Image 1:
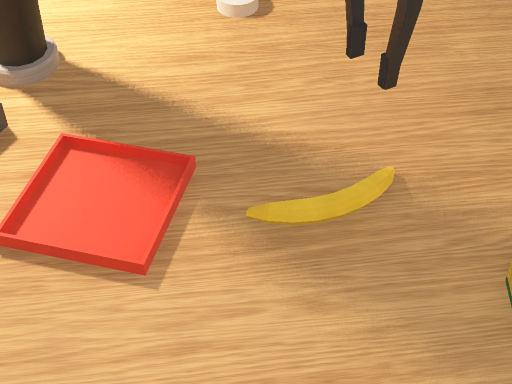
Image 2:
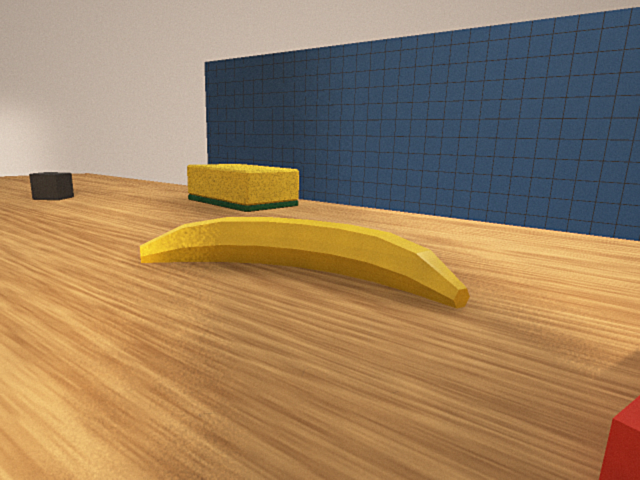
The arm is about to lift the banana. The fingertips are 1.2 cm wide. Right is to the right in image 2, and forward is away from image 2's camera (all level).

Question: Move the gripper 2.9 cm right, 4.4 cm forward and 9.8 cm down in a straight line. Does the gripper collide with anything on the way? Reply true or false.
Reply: false
